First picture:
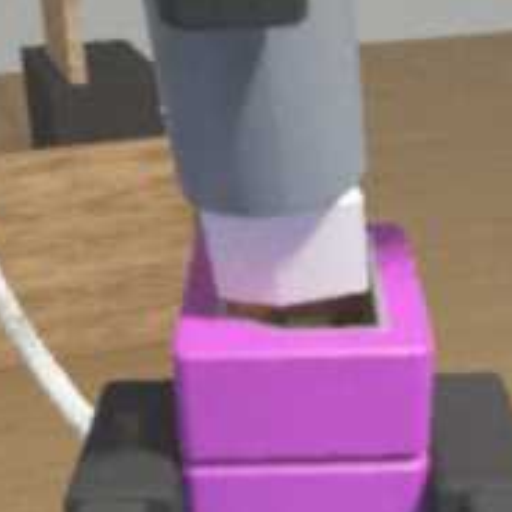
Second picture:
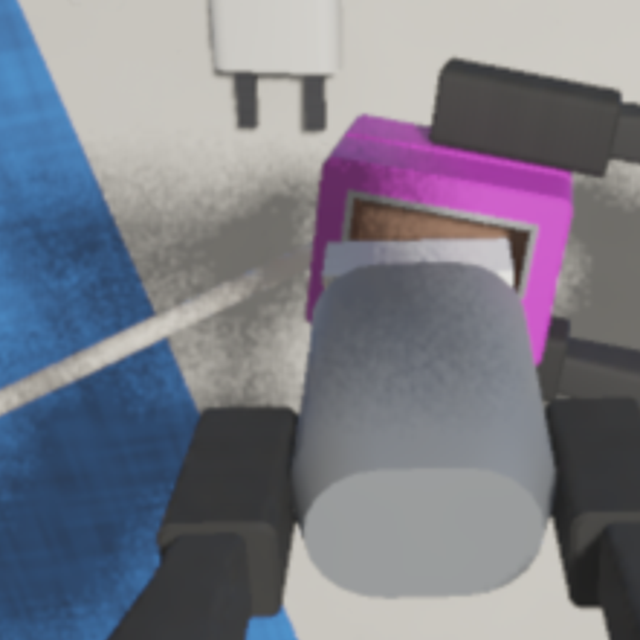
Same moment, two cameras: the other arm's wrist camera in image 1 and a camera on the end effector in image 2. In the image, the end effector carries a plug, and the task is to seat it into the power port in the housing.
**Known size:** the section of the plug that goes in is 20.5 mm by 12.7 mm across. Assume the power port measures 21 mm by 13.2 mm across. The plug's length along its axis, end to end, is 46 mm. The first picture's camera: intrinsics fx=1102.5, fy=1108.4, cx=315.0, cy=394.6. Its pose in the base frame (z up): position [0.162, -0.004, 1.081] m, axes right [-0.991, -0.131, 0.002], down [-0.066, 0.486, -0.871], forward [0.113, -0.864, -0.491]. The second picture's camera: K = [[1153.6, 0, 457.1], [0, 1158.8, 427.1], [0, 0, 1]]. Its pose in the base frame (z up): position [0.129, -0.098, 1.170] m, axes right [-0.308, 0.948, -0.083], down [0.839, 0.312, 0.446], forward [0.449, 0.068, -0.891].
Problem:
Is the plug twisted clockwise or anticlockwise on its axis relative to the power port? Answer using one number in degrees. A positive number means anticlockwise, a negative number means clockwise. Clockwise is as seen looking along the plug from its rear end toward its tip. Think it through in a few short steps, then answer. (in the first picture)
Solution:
Across its tip, its midline runs from (209, 259) to (344, 235)
Matched to the power port, that would run from (209, 253) to (345, 240)
So it's rolled about 9° anticlockwise
Final answer: 9
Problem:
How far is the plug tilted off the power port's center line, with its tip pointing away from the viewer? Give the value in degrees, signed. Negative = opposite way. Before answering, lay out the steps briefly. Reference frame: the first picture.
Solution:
If it were straight, the plug would be seen about 68° from end-on
It's seen about 60° from end-on
Its rear end leans 68 - 60 = 8° toward the viewer, so its tip points away from the viewer
Final answer: 8
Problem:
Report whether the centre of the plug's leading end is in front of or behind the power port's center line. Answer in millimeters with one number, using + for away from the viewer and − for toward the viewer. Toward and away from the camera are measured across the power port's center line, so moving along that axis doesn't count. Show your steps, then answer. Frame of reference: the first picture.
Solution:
The first picture: tip at (277, 247), power port at (300, 279)
The second picture: tip at (418, 290), power port at (433, 267)
Let g be the gap along the axis, d the offset away from the first picture's camera, and s the offset to the right in the first picture
s ≈ -2.1 mm
In the first picture it looks 3.0 mm out along the axis: 0.92 g + 0.4 d = 3.0
In the second picture it looks -0.9 mm across the axis (right is positive): -0.99 d - 0.15 s = -0.9
Solving: g = 2.7 mm, d = 1.2 mm
Final answer: 1.2
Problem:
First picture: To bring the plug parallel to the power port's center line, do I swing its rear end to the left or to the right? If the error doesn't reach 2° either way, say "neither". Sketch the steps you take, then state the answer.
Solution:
Tip at (277, 247)
10 mm back along its center line: (264, 147)
If it were straight, that would be at (273, 140)
The difference has a component of 9.6 px to the left
At about 11.38 px/mm, that's 9.6 / 11.38 = 0.8 mm
Its rear end leans asin(0.8 / 10) = 5° that way, so its tip points to the right
Final answer: right
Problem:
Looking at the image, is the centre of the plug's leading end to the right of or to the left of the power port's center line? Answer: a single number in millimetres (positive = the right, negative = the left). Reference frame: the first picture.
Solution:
-2.1
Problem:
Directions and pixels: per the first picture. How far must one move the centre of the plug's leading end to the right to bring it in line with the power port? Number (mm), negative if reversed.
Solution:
2.1
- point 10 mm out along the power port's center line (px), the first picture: (298, 175)
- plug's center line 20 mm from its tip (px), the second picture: (420, 378)
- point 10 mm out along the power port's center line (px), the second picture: (424, 297)
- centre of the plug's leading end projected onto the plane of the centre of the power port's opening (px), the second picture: (421, 281)
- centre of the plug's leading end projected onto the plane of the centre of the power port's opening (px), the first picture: (278, 275)
